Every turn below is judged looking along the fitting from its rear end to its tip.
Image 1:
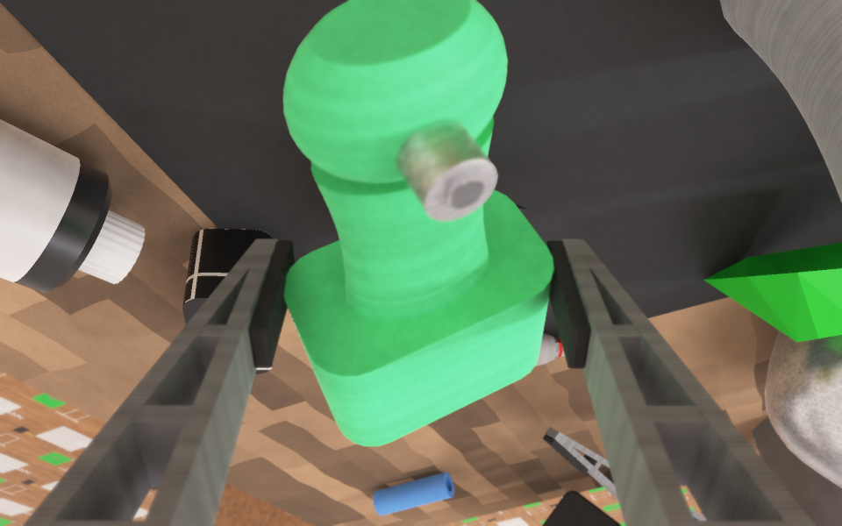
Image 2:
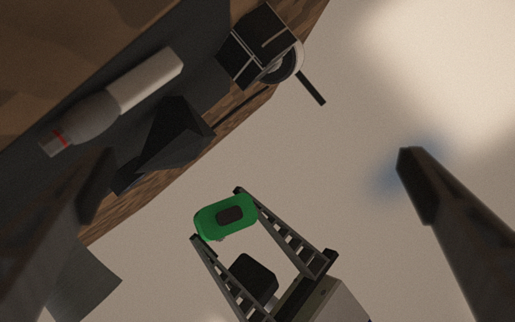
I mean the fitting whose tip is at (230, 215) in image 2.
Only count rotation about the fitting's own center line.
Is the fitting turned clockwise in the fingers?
No

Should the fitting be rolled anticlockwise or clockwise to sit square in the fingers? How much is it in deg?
Clockwise, 26.0°
